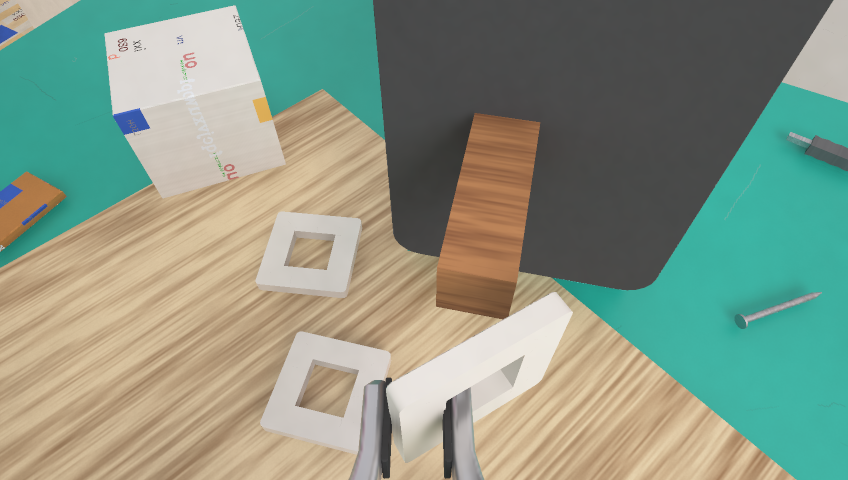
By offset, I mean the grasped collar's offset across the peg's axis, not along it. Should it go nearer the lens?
Yes
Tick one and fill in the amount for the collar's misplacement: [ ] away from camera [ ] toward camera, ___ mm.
Away from camera, 2 mm
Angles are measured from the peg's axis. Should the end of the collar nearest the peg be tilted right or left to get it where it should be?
right
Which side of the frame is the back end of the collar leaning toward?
Right
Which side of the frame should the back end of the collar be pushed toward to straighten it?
Left
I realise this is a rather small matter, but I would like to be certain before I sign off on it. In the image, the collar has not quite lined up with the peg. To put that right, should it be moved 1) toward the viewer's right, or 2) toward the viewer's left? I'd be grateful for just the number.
2
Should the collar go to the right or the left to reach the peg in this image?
The left
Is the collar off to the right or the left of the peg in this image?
The right
